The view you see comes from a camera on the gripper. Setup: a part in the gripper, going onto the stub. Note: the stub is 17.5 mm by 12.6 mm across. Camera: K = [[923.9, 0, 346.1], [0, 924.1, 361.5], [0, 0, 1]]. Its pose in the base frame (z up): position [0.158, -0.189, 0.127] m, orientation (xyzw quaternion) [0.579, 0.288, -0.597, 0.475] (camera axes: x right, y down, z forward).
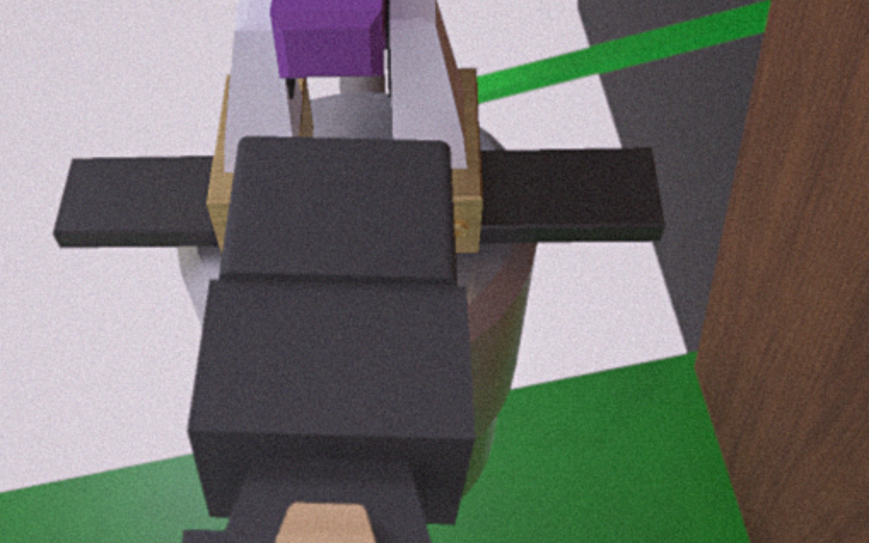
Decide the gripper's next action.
Twist the part 4 degrees counterclockwise, as seen from its tail end. Shift the part 0.0043 m left and 0.0028 m to the near side. Then guide it straight on.

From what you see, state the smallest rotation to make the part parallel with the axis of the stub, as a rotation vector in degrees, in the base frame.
[0, -1, 0]

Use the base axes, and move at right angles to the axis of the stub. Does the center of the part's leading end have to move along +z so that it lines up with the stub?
Yes

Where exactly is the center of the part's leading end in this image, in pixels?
(344, 200)

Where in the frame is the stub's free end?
(327, 52)

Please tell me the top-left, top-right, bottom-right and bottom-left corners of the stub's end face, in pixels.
(282, 30), (368, 27), (371, 74), (289, 76)

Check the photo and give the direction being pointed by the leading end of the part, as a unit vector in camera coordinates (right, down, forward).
[0.03, -0.82, 0.58]

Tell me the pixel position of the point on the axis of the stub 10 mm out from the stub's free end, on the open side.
(324, 93)

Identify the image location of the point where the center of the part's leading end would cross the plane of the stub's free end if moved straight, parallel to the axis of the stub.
(353, 69)

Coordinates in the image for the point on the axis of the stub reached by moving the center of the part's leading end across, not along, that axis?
(315, 183)

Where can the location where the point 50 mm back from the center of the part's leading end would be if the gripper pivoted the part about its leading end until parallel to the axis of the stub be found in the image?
(322, 518)

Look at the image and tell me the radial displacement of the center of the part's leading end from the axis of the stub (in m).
0.0051 m
